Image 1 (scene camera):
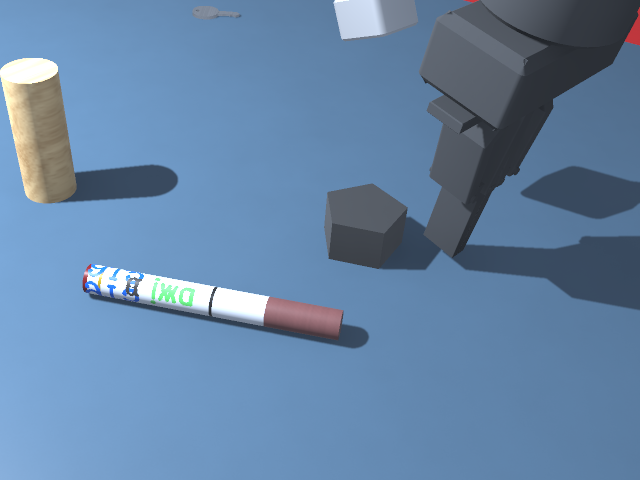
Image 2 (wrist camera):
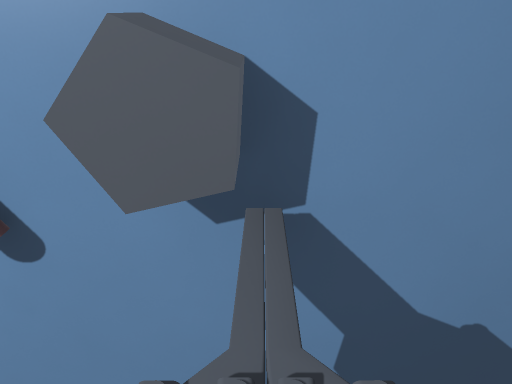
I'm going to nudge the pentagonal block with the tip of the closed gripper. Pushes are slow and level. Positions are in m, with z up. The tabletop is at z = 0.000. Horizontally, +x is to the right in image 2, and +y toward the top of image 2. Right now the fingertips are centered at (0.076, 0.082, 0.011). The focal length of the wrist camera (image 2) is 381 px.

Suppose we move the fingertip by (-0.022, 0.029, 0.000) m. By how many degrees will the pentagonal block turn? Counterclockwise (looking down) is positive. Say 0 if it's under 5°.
0
